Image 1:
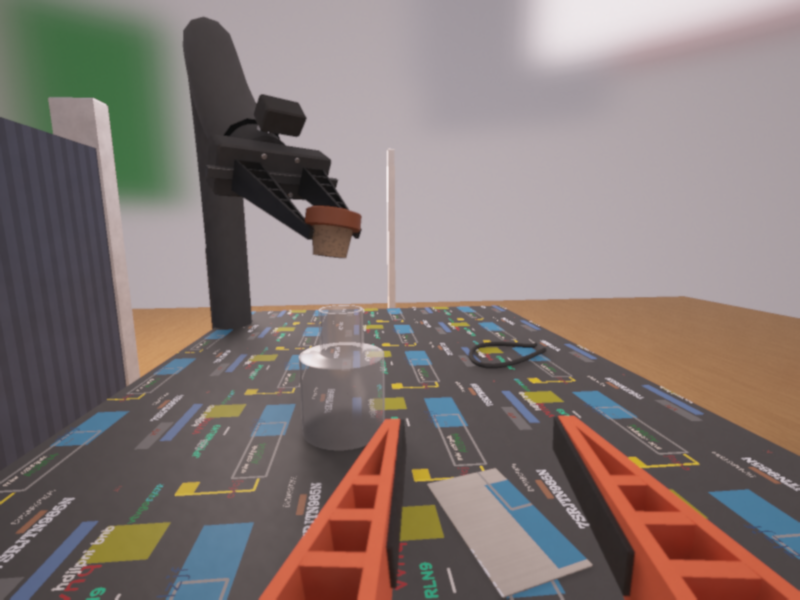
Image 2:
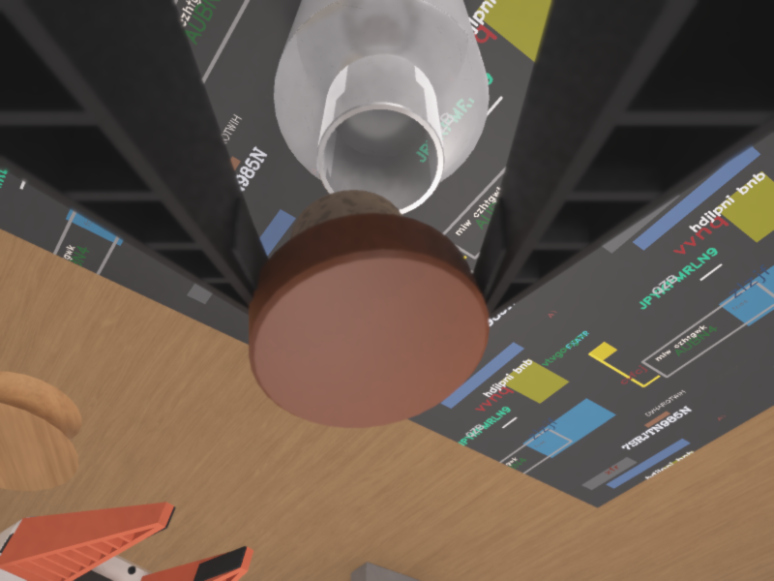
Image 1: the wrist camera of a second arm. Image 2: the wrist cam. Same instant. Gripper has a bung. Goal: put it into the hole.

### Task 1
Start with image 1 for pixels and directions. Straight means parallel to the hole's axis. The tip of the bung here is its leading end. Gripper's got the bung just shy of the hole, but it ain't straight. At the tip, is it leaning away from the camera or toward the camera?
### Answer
Toward
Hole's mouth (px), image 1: (340, 309)
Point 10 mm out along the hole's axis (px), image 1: (340, 297)
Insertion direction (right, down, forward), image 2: [0.00, -0.64, 0.77]
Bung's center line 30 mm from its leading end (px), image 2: (368, 329)
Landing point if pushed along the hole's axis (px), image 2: (356, 151)
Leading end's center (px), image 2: (349, 241)
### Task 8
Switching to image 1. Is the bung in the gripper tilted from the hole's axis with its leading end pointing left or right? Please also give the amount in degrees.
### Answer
Left, 8°
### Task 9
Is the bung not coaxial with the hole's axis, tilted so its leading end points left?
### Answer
Yes
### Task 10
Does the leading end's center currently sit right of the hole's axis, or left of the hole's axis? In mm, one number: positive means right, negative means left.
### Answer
-7.8
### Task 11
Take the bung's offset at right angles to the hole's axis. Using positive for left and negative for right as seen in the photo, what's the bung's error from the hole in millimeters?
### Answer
+7.8 mm
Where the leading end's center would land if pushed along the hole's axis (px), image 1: (331, 309)
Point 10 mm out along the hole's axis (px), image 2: (380, 181)
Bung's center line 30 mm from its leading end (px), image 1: (333, 219)
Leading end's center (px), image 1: (329, 256)
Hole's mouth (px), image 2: (380, 164)
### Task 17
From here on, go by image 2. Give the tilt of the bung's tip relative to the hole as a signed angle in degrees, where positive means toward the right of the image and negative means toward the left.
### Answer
-9°
